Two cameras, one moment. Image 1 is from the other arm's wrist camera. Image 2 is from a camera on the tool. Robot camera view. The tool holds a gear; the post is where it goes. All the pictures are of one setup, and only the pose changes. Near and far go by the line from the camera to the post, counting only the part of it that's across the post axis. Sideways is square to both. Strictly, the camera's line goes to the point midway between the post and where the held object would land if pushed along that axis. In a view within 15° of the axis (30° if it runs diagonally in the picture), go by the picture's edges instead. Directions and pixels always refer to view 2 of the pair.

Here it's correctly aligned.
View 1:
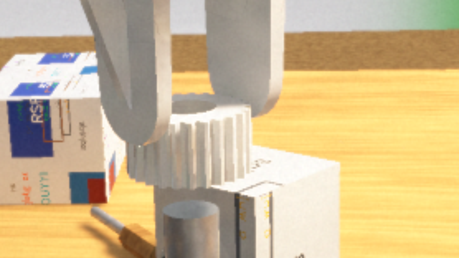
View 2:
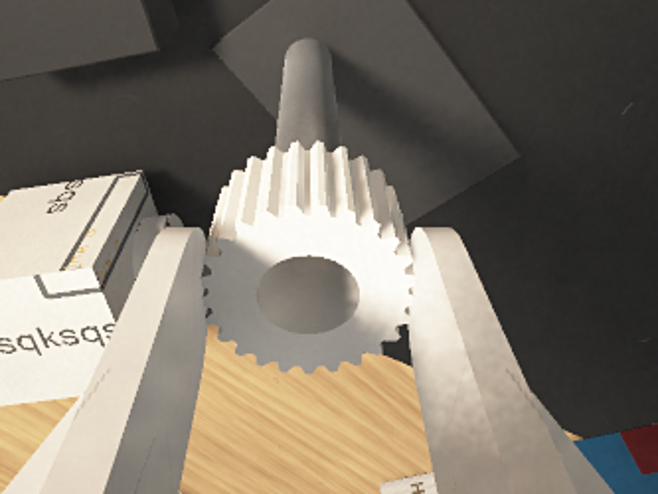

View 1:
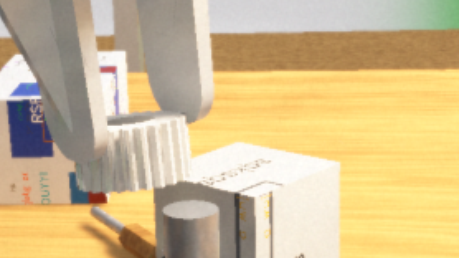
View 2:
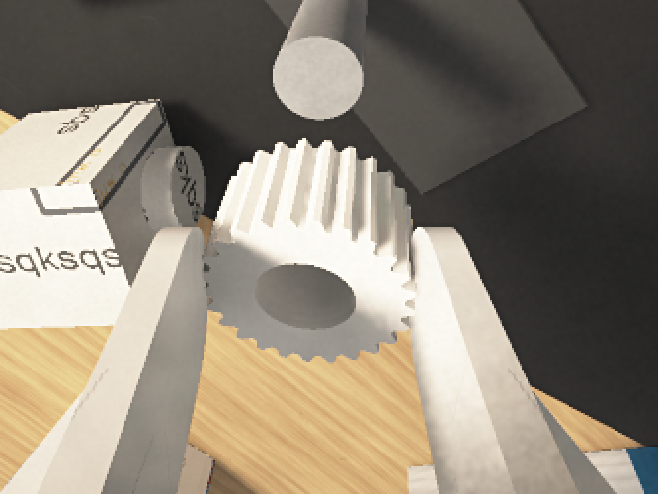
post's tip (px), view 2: (317, 79)
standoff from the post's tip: 2.3 mm

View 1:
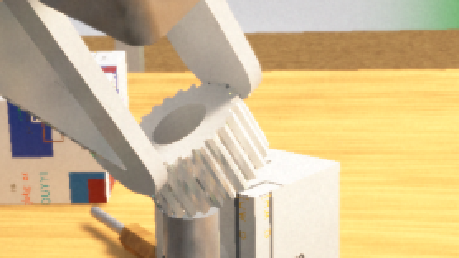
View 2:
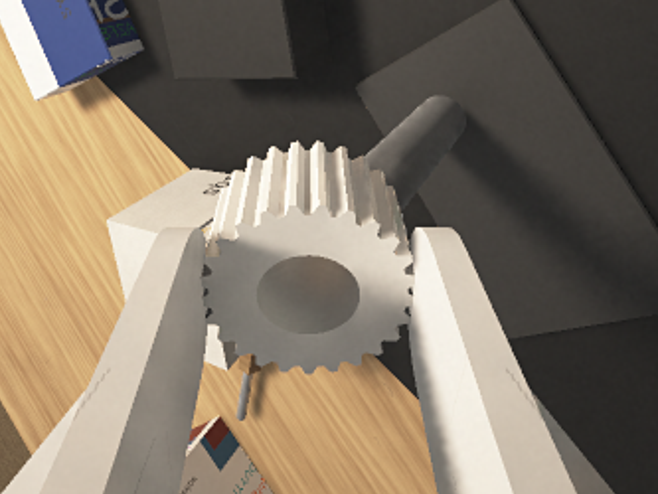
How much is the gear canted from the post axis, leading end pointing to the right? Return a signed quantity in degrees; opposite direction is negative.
-28
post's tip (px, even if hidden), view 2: (339, 230)
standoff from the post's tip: 10.9 mm
